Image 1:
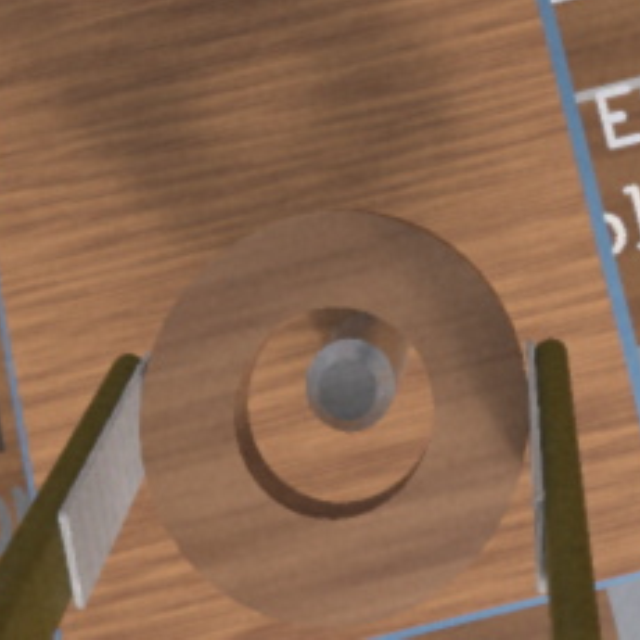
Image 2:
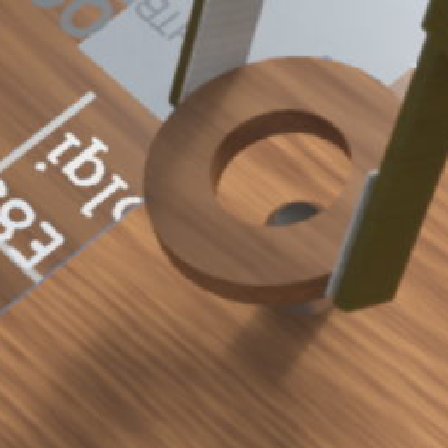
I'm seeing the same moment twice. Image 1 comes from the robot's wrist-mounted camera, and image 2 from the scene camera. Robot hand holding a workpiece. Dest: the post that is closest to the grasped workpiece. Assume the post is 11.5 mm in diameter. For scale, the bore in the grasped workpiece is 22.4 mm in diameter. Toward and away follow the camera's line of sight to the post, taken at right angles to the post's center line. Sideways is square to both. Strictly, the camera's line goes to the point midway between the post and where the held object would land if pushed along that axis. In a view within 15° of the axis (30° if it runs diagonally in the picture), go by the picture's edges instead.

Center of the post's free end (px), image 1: (347, 389)
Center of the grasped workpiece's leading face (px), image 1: (342, 399)
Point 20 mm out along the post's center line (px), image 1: (317, 444)
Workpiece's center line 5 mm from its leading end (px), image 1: (335, 409)
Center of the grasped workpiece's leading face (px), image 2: (286, 190)
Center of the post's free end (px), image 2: (298, 220)
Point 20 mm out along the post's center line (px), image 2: (287, 140)
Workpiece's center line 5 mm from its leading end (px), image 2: (281, 171)
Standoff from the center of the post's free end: 8 mm
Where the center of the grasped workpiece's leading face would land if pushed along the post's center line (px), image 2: (290, 220)
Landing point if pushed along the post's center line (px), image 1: (353, 381)
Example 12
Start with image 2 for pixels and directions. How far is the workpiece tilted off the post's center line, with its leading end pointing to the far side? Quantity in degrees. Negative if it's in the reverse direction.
2
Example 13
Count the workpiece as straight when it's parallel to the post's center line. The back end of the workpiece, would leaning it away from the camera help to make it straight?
Yes
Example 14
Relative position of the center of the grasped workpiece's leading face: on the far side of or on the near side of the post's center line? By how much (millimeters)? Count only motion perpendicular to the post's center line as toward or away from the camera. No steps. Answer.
0 mm
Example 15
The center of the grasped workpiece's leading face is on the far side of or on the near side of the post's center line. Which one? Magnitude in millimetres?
0 mm
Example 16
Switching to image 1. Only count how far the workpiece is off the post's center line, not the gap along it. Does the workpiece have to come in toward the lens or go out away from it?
out
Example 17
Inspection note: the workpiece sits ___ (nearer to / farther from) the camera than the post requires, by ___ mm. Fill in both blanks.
Nearer to, 1 mm
